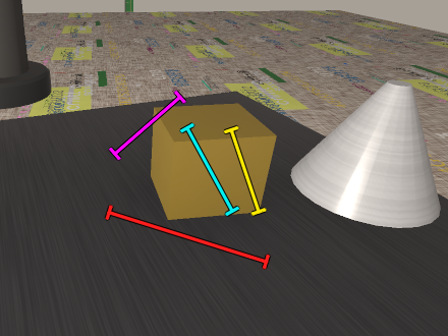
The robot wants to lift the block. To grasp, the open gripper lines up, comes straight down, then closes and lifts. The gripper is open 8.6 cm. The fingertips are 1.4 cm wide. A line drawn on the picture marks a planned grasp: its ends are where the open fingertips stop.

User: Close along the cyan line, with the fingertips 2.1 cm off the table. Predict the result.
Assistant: It's held firmly, and lifts cleanly.
